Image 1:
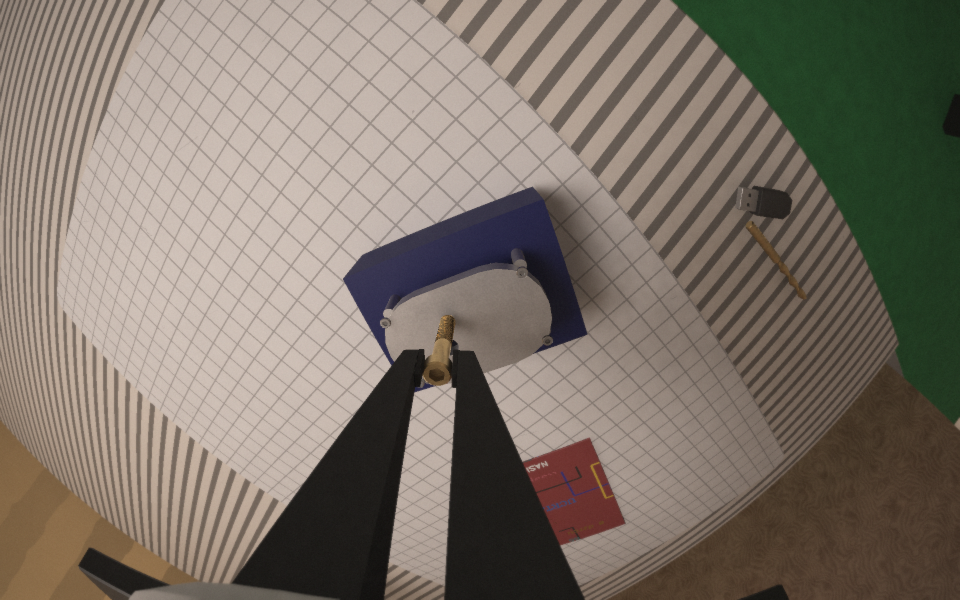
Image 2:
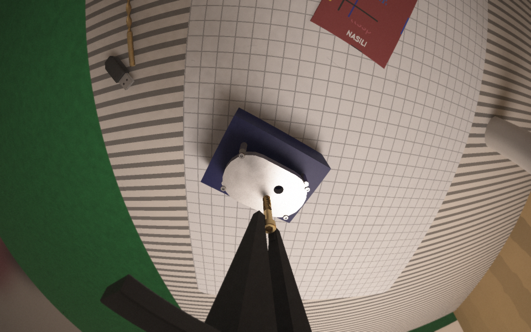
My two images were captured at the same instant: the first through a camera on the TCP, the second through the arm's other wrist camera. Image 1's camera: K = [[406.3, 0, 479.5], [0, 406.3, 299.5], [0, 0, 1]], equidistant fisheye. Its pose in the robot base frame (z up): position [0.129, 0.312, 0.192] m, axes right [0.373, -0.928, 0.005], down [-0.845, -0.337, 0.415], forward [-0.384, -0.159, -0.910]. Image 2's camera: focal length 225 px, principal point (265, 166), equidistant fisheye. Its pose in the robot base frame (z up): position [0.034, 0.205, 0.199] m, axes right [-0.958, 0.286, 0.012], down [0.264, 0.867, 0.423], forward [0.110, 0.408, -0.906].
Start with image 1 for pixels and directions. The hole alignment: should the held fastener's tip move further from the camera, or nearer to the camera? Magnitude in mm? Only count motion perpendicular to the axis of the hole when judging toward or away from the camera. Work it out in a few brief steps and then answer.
Image 1: tip at (448, 321), hole at (449, 347)
Image 2: tip at (266, 198), hole at (278, 189)
Let g be the gap along the axis, d the offset away from image 1's camera, and s the offset to the right in image 1
s ≈ -1.9 mm
In image 1 it looks -9.8 mm out along the axis: 0.52 g + 0.85 d + 0.01 s = -9.8
In image 2 it looks 5.4 mm out along the axis: 0.52 g - 0.33 d - 0.79 s = 5.4
Solving: g = 0.1 mm, d = -11.6 mm
Answer: further, 11.6 mm

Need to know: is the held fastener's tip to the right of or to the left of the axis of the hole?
left
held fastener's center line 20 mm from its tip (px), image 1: (442, 349)
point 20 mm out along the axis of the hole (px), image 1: (446, 376)
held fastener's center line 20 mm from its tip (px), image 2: (267, 214)
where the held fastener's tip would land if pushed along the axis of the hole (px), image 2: (266, 198)
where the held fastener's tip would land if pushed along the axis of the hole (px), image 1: (448, 320)
